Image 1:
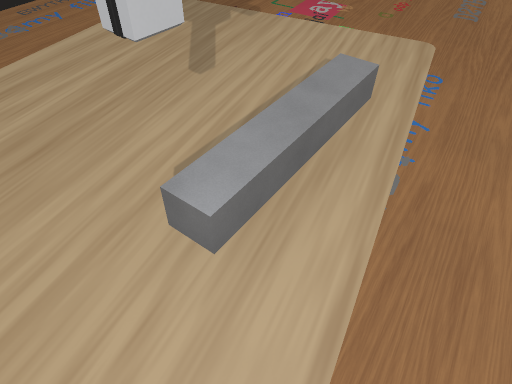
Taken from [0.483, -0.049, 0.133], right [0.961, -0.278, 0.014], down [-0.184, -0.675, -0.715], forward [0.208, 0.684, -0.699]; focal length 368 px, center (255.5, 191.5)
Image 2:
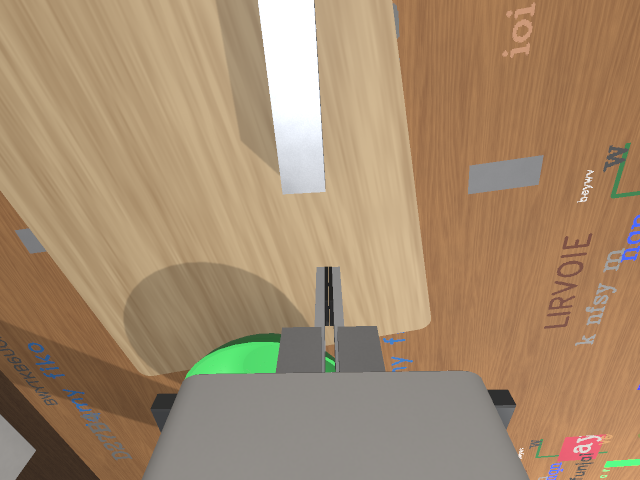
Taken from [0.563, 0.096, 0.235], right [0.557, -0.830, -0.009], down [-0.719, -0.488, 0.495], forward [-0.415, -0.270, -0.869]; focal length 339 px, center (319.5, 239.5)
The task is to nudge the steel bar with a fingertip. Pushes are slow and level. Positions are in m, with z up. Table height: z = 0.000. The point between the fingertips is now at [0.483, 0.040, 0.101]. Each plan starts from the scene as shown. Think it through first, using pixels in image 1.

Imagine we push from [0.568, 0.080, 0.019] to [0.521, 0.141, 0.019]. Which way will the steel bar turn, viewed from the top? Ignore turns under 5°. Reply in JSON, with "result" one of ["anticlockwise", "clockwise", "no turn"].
Center of mass: [291, 131]
Path: [342, 150] to [224, 102]
Looking along the push, its line passes 0.007 m left of the center of mass.
Pushing on the left turns it clockwise.
Answer: {"result": "clockwise"}

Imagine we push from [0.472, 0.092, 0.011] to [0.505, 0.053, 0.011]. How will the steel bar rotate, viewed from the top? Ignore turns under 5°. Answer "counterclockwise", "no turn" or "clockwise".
Center of mass: [291, 131]
Path: [149, 180] to [235, 226]
Looking along the push, its line passes 0.074 m right of the center of mass.
Pushing on the right turns it counterclockwise.
Answer: counterclockwise

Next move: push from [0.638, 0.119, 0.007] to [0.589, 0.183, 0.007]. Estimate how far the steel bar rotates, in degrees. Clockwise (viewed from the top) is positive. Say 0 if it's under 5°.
Center of mass: [291, 131]
Path: [412, 111] to [304, 75]
Looking along the push, its line passes 0.073 m right of the center of mass.
Pushing on the right turns it counterclockwise.
Answer: -28

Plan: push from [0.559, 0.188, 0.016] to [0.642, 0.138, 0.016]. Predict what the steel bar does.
Center of mass: [291, 131]
Path: [263, 64] to [405, 83]
Looking along the push, its line passes 0.069 m left of the center of mass.
Pushing on the left turns it clockwise.
Answer: It slides, and turns clockwise by about 25° (seen from above).

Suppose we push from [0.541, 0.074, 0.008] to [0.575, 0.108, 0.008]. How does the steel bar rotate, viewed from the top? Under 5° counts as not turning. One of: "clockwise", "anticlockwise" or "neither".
Center of mass: [291, 131]
Path: [295, 183] to [330, 134]
Looking along the push, its line passes 0.019 m right of the center of mass.
The fingertip meets that side 83° from head-on, so it slides along it, and the force ends up near the center of mass.
Answer: neither

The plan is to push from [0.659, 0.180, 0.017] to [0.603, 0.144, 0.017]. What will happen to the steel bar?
Center of mass: [291, 131]
Path: [394, 52] to [348, 84]
The line of the push goes through the center of mass.
That leaves almost no lever to turn it.
Answer: It slides along with almost no turn.

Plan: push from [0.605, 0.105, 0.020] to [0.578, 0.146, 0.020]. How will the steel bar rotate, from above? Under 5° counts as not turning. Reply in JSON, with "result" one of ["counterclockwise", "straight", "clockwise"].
Center of mass: [291, 131]
Path: [383, 111] to [311, 83]
Looking along the push, its line passes 0.041 m right of the center of mass.
Pushing on the right turns it counterclockwise.
Answer: {"result": "counterclockwise"}
